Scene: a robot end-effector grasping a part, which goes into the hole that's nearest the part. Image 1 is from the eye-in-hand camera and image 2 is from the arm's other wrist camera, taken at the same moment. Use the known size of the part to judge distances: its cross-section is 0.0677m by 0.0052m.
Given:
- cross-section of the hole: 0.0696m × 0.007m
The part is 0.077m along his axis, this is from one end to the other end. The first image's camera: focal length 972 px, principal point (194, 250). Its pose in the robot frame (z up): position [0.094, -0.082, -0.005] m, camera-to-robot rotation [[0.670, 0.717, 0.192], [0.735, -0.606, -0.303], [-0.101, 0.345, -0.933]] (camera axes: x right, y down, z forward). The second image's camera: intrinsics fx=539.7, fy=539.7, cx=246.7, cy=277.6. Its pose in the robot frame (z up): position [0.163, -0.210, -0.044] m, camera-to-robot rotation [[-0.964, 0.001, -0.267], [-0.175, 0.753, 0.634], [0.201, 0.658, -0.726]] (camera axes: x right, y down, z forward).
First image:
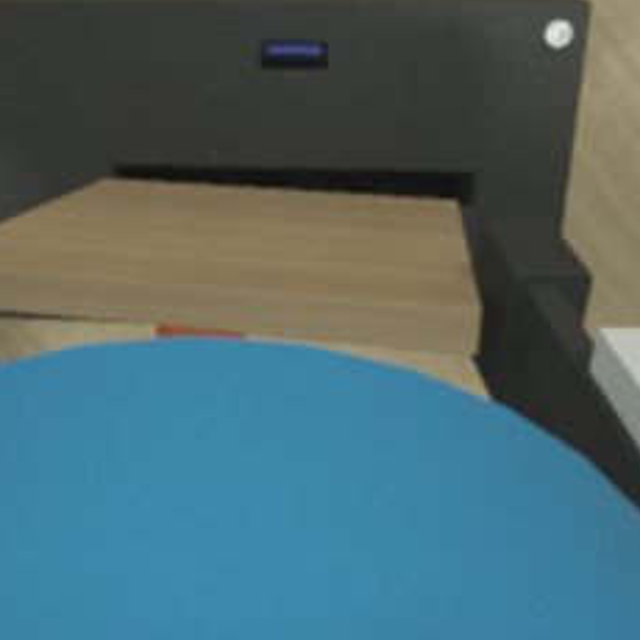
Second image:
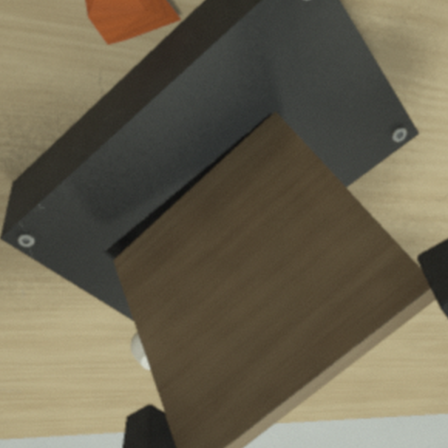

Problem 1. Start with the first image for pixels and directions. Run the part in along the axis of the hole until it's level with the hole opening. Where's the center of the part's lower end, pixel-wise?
(273, 195)
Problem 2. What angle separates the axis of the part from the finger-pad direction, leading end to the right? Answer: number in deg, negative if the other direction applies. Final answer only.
13
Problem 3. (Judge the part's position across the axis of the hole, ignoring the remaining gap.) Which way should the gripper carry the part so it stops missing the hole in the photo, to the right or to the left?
It should carry it to the right.
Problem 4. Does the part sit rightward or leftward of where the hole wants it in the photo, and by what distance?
Leftward, 3.1 mm
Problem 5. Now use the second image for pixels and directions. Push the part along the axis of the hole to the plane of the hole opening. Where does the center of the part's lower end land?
(194, 185)
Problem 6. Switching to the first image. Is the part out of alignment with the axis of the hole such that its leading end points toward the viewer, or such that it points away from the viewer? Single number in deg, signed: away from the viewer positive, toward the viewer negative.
8
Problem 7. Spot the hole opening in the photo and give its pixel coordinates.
(290, 187)
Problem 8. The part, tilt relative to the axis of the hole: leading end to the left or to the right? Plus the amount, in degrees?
Right, 7°
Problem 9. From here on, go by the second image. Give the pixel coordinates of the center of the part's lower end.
(196, 193)
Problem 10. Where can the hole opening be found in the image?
(190, 194)
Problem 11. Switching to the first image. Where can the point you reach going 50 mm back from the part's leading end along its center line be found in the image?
(222, 257)
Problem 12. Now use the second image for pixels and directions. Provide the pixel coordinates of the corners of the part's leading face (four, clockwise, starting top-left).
(113, 260), (275, 110), (284, 122), (124, 267)
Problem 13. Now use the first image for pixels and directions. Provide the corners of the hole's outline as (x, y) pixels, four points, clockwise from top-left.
(113, 167), (474, 174), (470, 209), (115, 201)
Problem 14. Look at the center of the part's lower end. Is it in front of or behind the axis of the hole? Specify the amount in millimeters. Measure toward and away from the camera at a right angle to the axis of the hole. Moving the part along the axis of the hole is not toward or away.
Behind, 1.8 mm
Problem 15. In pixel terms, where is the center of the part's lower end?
(273, 202)
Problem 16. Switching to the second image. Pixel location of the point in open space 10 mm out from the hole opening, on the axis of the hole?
(194, 212)
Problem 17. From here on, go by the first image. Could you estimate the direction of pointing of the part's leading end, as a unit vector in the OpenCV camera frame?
[0.22, -0.20, 0.95]
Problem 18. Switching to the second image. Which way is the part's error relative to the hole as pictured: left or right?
Right
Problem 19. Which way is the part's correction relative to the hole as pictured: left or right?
Left
